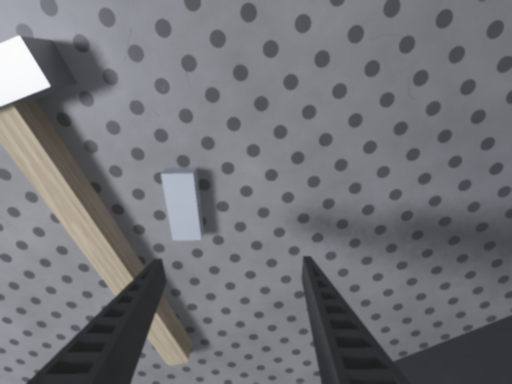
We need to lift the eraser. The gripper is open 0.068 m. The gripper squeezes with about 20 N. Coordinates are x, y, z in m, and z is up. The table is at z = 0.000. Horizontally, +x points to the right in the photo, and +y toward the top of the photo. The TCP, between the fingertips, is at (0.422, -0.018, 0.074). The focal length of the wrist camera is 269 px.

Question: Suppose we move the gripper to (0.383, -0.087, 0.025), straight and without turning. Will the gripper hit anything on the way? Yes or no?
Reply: No

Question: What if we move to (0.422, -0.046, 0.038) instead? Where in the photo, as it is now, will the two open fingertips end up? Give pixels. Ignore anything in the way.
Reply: (188, 265) and (290, 263)

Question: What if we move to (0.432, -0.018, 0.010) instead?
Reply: (205, 207) and (301, 205)

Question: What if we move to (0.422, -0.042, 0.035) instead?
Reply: (187, 257) and (290, 255)

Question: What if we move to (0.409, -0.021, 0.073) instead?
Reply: (139, 273) and (274, 271)

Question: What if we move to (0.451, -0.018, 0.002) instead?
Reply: (234, 202) and (326, 201)

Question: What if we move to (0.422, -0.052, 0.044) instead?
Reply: (187, 278) and (291, 276)

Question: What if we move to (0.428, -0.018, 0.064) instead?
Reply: (181, 256) and (310, 254)

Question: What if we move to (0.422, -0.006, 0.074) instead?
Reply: (160, 249) and (304, 247)
